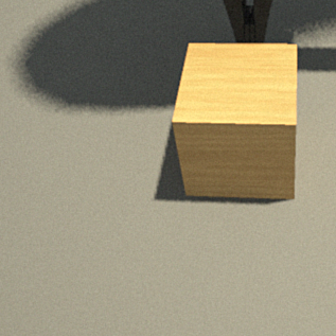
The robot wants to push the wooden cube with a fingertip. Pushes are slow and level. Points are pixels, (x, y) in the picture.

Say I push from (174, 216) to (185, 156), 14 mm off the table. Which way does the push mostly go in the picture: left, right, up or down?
up

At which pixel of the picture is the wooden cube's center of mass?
(241, 120)

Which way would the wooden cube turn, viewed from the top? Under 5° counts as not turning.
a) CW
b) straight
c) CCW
a
